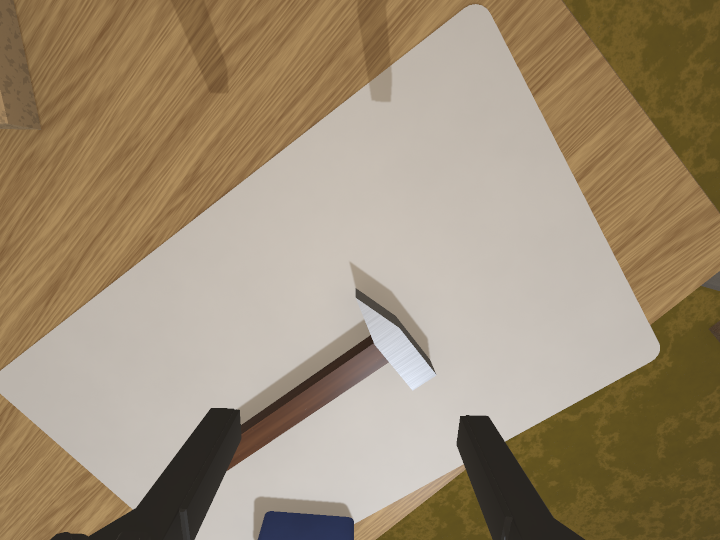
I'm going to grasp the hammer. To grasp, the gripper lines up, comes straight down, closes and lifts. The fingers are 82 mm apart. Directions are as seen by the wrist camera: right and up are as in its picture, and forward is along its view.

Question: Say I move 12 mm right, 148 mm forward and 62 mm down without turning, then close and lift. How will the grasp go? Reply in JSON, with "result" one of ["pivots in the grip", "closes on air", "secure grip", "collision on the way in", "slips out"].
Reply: {"result": "collision on the way in"}

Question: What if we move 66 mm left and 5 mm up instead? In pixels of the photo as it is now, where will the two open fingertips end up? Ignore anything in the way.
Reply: (65, 409) and (283, 415)

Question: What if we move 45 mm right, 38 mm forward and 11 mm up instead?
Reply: (361, 364) and (525, 369)

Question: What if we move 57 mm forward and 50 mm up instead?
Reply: (279, 284) and (426, 289)

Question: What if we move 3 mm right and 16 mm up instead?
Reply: (250, 380) and (466, 387)
